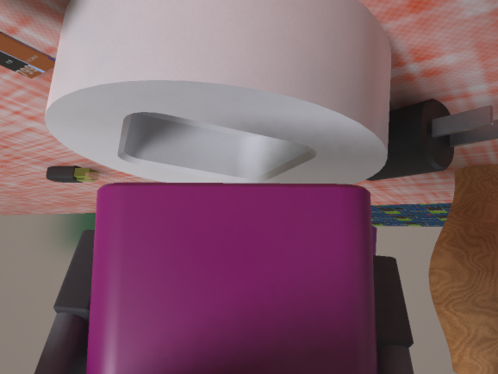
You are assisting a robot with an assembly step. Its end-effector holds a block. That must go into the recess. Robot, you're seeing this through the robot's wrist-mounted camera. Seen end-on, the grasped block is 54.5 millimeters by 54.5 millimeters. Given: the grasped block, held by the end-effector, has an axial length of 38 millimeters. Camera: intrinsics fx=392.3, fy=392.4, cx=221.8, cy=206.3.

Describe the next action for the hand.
Swing the block's rear end 5° to the left, pivoting on its leading end. Turn it 19° clockwise, as seen from its rear end. Shift the block 9 mm to the left and 35 mm further from the camera. Then guide it straight in.
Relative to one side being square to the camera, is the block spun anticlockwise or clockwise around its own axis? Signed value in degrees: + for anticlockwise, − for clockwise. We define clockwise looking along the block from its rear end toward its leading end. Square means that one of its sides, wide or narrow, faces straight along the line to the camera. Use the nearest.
0
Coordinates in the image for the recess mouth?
(207,156)
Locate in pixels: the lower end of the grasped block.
(232,204)
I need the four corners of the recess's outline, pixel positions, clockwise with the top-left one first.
(133,110), (320,150), (252,184), (121,160)
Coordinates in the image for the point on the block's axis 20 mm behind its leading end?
(231,284)
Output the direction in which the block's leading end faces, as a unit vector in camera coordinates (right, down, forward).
[0.01, -0.99, 0.14]
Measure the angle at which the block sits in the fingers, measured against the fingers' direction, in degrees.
31
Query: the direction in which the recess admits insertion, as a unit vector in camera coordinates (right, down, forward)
[0.11, -0.98, 0.17]
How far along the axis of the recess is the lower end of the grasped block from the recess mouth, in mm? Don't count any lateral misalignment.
22 mm
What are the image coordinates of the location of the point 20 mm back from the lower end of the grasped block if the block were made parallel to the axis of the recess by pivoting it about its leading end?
(224,284)
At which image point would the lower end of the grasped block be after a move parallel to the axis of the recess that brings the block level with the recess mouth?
(241,121)
